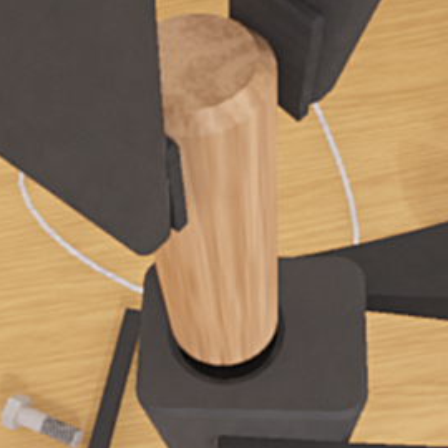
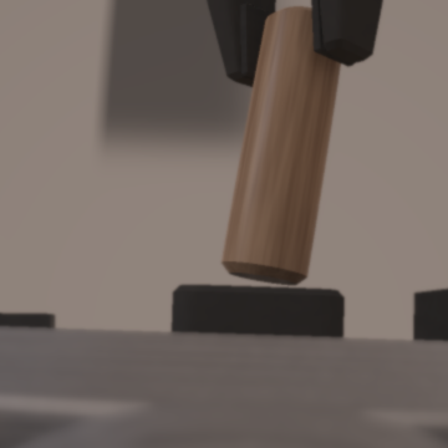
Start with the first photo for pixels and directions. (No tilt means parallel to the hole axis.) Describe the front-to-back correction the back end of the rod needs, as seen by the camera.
Leaning toward the camera
